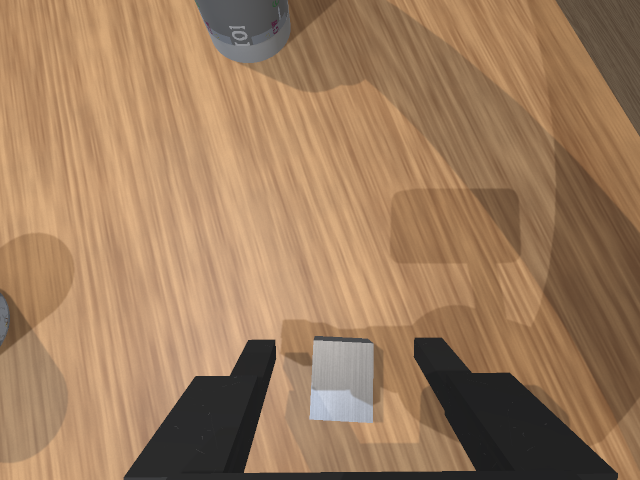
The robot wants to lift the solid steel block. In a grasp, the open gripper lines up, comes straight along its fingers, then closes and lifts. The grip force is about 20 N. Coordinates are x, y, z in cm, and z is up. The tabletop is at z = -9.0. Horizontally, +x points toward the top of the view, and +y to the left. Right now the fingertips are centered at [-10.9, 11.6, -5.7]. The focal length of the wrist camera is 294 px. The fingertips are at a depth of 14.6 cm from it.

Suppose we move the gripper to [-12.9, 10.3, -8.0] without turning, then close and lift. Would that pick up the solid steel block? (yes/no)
yes
